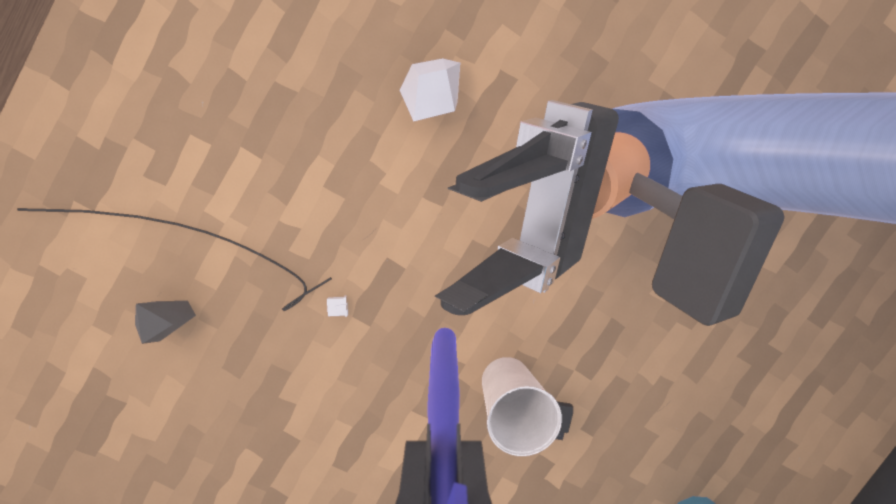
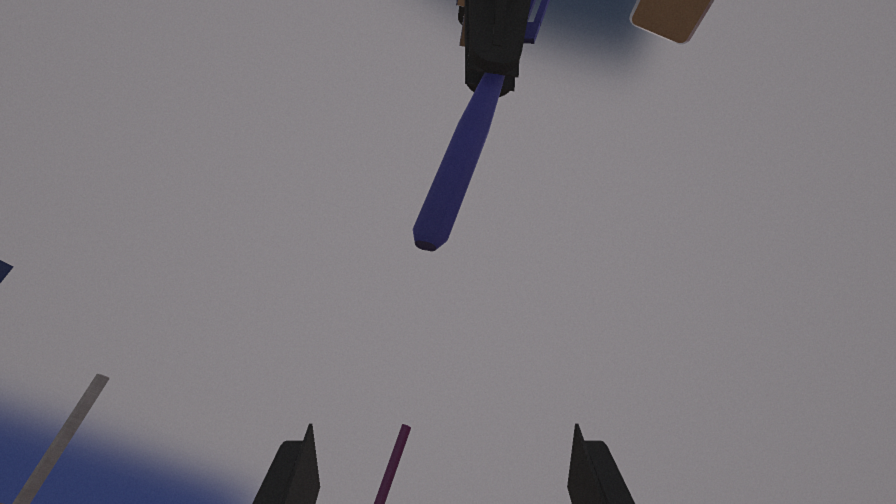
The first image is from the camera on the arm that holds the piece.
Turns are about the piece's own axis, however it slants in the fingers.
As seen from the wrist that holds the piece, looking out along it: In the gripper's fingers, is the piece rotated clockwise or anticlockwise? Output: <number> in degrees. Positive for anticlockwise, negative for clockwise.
-17
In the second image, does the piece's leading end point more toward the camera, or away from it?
Toward
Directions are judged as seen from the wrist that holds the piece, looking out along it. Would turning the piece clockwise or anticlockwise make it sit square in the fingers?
Anticlockwise
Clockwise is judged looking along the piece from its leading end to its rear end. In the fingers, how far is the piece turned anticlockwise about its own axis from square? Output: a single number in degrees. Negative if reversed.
17
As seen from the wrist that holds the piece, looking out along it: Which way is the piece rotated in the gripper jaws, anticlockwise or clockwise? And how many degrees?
17° clockwise
